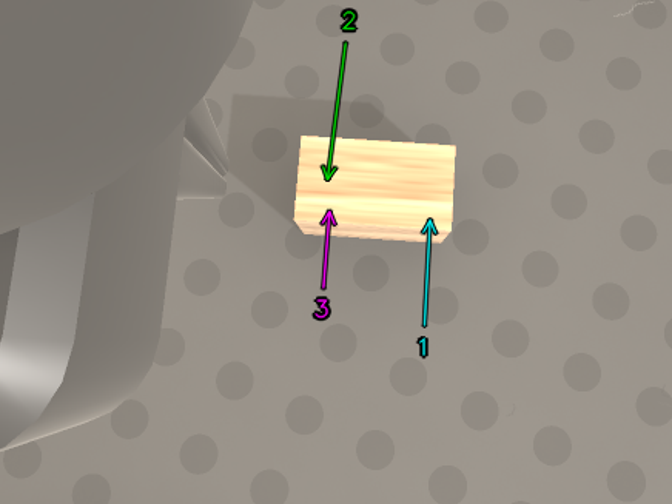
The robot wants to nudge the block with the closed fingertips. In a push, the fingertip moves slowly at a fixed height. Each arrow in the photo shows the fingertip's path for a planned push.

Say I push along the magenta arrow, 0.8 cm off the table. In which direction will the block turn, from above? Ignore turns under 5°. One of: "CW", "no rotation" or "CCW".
CW
